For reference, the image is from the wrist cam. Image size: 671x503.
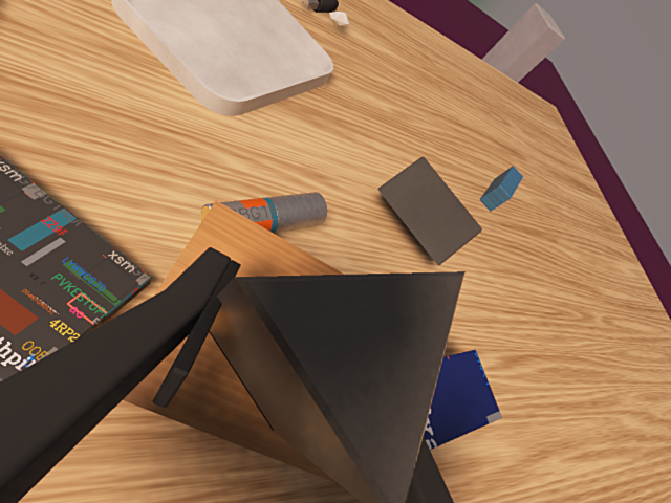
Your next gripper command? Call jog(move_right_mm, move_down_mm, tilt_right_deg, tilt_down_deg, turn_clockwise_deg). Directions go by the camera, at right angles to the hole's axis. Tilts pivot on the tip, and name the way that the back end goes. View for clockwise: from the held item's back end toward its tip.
jog(0.0, 0.0, 0, 0, 0)
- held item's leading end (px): (270, 349)
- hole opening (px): (268, 349)
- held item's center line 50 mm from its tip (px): (332, 350)
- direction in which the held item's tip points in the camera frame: [-0.41, 0.24, 0.88]
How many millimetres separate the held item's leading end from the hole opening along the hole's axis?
Hard to tell from nearly end-on: roughly 0 to 6 mm. A look from the side would help.
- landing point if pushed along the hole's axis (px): (268, 349)
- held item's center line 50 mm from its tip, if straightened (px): (332, 350)
